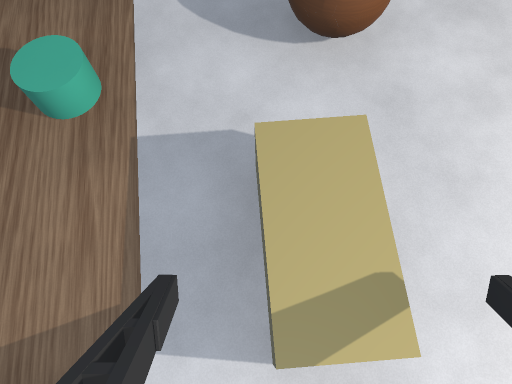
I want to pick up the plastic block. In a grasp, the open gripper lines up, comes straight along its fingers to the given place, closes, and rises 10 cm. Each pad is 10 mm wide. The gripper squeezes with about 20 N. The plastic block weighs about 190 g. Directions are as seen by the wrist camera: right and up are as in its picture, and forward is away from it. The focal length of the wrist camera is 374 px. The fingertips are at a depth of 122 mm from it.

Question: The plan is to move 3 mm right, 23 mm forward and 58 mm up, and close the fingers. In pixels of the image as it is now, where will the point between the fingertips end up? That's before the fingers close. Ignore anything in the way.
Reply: [327, 123]

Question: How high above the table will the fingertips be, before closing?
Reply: 59 mm

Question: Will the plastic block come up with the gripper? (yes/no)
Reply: no
